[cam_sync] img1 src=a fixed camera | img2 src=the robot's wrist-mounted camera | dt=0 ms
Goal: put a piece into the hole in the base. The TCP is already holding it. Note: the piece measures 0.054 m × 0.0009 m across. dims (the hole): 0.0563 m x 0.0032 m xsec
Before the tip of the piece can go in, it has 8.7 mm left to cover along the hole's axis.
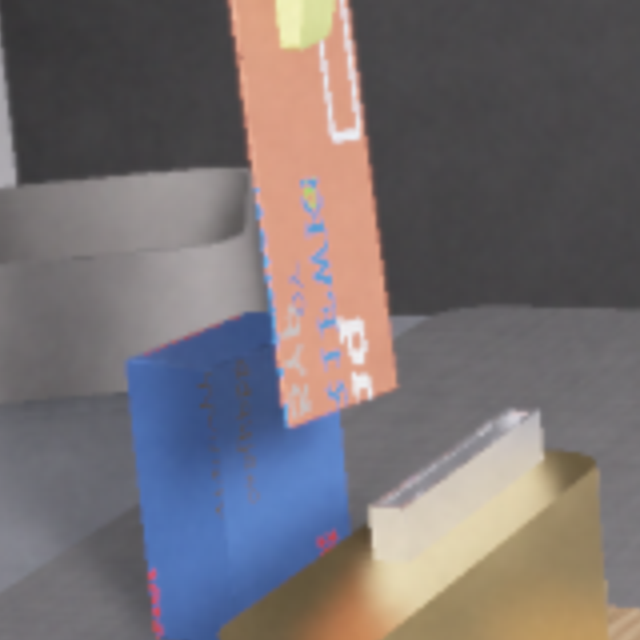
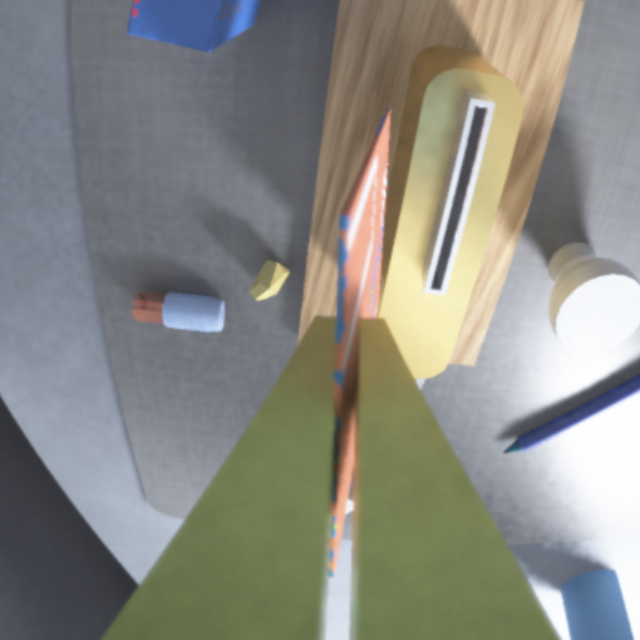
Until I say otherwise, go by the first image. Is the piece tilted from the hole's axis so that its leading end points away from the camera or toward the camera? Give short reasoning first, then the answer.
If it were straight, the piece would be seen about 74° from end-on
It's seen about 85° from end-on
Its tail end leans 85 - 74 = 11° away from the camera, so its leading end points toward the camera
So: toward
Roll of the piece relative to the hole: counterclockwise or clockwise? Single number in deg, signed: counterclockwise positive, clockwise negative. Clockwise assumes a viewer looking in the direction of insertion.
6
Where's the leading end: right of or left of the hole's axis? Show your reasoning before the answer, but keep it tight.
Leading end at (344, 407), hole at (458, 456)
Gap along the axis ≈ 8.7 mm
Pushed straight in, it lands at (348, 453)
Its miss has a component of 108.9 px left
Scale that way ≈ 5.58 px/mm
Offset = 108.9 / 5.58 = 19.5 mm
So: left
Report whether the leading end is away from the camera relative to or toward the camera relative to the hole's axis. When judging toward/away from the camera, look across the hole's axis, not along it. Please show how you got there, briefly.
The first image: leading end at (344, 407), hole at (458, 456)
The second image: leading end at (382, 214), hole at (457, 205)
Let g be the gap along the axis, d the offset away from the first image's camera, and s the offset to the right in the first image
s ≈ -19.5 mm
In the first image it looks 10.4 mm out along the axis: 0.96 g + 0.29 d + 0.01 s = 10.4
In the second image it looks -4.2 mm out along the axis: 0.46 g - 0.89 d + 0.07 s = -4.2
Solving: g = 8.7 mm, d = 7.7 mm
So: away
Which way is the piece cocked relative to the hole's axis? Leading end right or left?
right
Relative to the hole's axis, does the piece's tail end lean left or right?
left
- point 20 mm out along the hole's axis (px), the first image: (449, 348)
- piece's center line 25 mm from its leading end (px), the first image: (326, 270)
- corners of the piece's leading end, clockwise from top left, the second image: (386, 114), (390, 114), (378, 304), (375, 303)
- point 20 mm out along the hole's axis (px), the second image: (470, 241)
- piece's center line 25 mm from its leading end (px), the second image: (375, 249)
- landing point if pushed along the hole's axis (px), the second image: (381, 200)
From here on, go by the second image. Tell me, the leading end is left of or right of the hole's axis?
left
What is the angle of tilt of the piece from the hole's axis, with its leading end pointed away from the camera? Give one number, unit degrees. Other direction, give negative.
10
